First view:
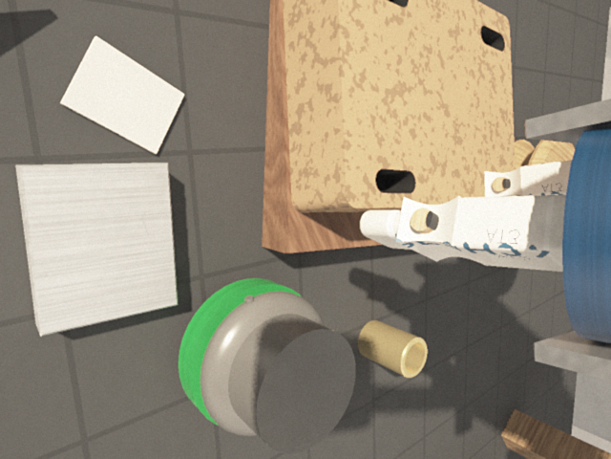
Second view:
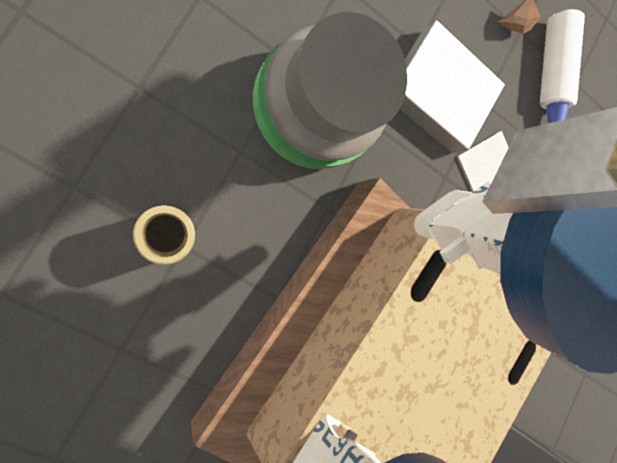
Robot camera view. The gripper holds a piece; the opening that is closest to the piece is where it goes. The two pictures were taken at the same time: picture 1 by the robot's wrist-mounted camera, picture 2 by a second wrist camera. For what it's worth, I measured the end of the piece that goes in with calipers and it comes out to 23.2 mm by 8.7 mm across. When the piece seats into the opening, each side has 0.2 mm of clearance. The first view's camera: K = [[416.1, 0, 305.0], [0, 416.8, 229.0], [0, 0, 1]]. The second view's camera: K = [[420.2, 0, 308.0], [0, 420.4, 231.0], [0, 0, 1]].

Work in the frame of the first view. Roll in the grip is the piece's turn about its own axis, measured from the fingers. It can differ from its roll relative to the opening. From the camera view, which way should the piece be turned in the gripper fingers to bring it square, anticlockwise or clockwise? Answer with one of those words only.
anticlockwise

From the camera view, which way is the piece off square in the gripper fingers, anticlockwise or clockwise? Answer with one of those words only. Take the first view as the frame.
clockwise

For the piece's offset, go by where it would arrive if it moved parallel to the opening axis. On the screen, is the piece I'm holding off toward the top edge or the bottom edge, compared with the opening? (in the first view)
bottom

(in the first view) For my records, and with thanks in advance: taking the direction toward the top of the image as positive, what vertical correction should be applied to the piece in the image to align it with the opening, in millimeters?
+17 mm

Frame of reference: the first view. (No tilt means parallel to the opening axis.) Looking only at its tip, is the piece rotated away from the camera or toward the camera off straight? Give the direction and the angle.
Toward the camera, 7°

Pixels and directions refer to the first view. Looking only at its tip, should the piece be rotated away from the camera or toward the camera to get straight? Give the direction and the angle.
Away from the camera, 7°

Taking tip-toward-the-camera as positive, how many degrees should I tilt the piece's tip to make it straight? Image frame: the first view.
-7 degrees

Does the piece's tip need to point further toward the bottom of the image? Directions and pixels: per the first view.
Yes

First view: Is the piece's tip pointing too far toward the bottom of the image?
No

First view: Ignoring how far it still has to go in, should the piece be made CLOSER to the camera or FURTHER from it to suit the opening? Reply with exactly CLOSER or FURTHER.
FURTHER

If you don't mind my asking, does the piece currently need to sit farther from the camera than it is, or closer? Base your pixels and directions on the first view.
farther

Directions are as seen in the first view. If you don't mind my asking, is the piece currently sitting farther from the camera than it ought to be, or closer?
closer

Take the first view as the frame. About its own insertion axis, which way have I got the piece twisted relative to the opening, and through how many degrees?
Clockwise, through 18 degrees.

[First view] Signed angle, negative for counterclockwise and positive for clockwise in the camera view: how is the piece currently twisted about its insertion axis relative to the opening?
18°

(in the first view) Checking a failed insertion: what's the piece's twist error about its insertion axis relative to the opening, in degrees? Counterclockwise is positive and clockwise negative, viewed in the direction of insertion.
-18°
